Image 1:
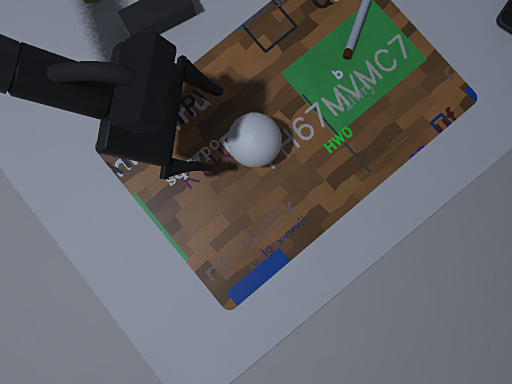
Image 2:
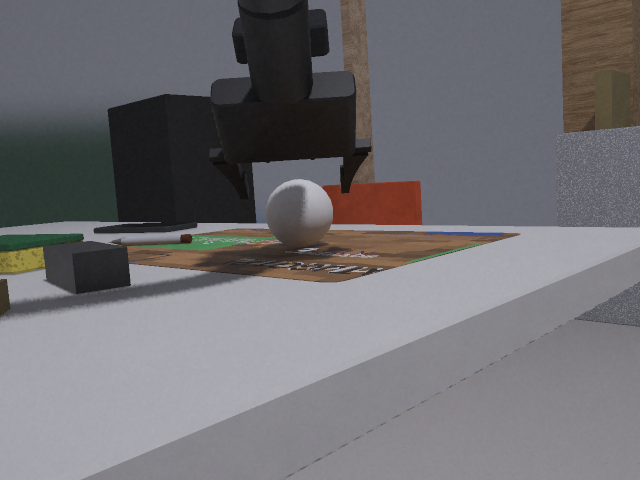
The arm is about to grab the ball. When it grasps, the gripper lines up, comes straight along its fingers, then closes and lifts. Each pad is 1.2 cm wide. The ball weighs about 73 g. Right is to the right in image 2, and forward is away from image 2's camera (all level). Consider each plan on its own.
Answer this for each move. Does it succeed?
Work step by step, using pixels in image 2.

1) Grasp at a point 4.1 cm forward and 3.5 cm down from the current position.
Open fingertips: (257, 230) and (341, 225)
Their height above the table: 1.7 cm
Way in: clear.
The fingers overlap it by 3.8 cm from their tips.
Width at the pads: 5.9 cm
Once gripped, the pads press on it about 10° from head-on.
Weight: about 73 g
Center of mass: (299, 213)
The pads can hold that.
Answer: Yes

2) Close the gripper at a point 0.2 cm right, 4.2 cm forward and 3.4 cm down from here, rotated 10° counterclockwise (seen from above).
Open fingertips: (258, 229) and (342, 223)
Their height above the table: 1.9 cm
Way in: clear.
The fingers overlap it by 3.8 cm from their tips.
Width at the pads: 6.0 cm
Once gripped, the pads press on it about 5° from head-on.
Weight: about 73 g
Center of mass: (299, 213)
The pads can hold that.
Answer: Yes
